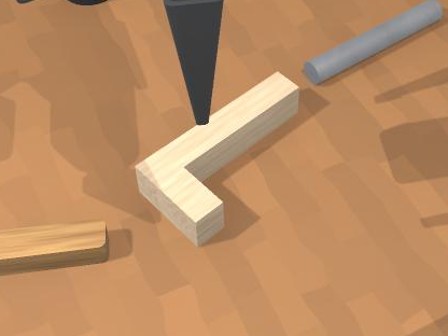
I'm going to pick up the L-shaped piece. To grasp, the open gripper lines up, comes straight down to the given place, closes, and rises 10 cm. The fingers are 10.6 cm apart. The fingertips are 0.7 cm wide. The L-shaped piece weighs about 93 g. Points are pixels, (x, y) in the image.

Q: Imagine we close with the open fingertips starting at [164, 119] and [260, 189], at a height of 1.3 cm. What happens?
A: It's held firmly, and lifts cleanly.
